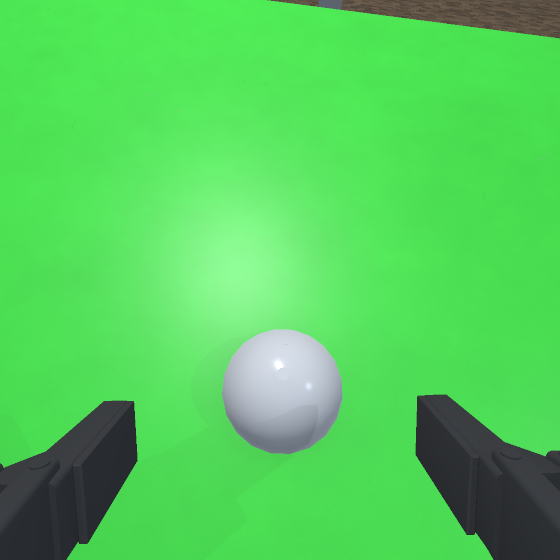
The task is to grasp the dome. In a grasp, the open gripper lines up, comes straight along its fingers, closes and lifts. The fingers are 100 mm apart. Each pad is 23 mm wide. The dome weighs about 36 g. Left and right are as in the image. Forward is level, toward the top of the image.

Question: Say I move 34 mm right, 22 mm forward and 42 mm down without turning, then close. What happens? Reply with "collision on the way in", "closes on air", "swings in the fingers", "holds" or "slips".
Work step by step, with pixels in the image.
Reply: Open fingertips: (244, 393) and (451, 389)
Their height above the table: 14 mm
Way in: a finger hits the dome at (241, 404).
Answer: collision on the way in
